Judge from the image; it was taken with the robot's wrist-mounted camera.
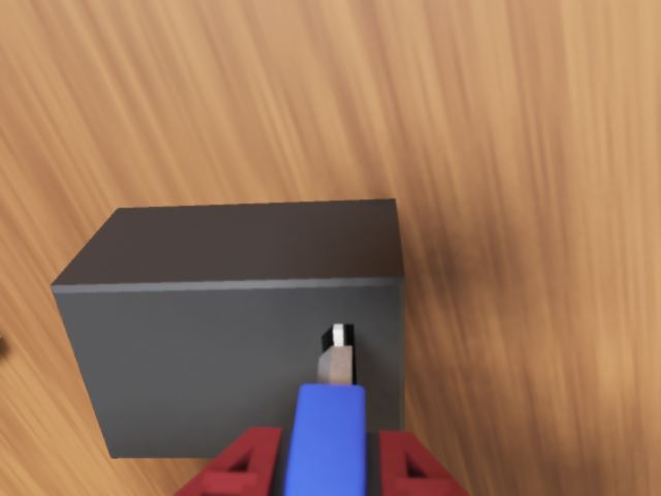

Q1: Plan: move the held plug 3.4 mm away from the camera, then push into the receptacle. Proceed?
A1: Not yet. Swing the held plug's back end 2° away from the camera, pivoting on its tip. Roll it 3° counterclockwise, as seen from its back end. Then make that move, and guide it straight in.
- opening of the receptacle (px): (339, 361)
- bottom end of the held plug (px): (335, 384)
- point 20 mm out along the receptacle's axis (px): (334, 462)
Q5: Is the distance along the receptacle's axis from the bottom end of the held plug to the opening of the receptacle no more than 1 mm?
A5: no
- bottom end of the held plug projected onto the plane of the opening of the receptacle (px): (338, 344)
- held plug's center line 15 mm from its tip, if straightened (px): (330, 470)
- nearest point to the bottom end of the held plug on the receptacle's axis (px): (337, 402)
